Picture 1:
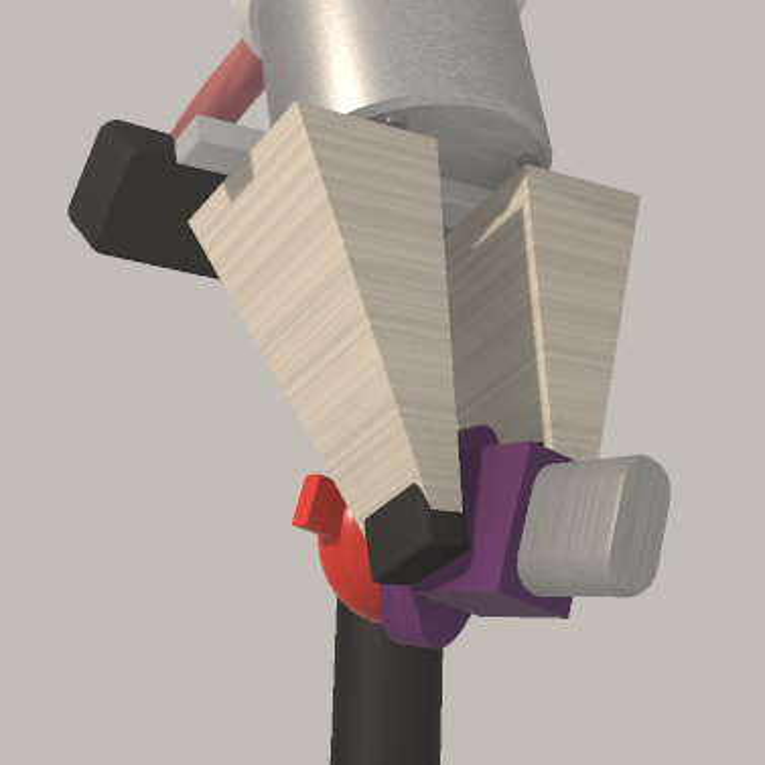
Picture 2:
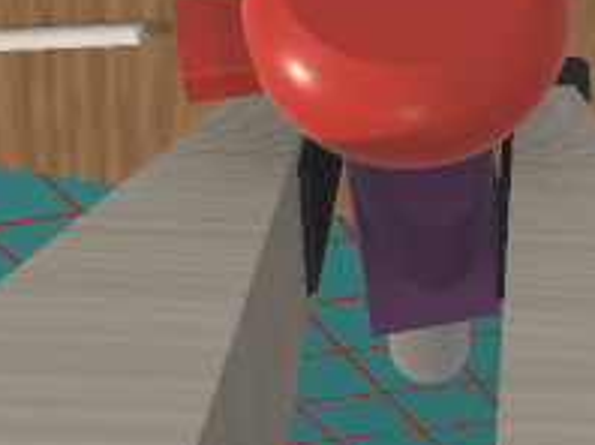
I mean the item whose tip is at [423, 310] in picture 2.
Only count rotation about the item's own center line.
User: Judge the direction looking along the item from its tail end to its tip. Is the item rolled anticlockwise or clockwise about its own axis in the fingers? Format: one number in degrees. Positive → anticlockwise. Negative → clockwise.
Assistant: 13
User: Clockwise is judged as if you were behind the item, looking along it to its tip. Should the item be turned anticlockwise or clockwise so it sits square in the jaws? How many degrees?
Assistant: 13° clockwise
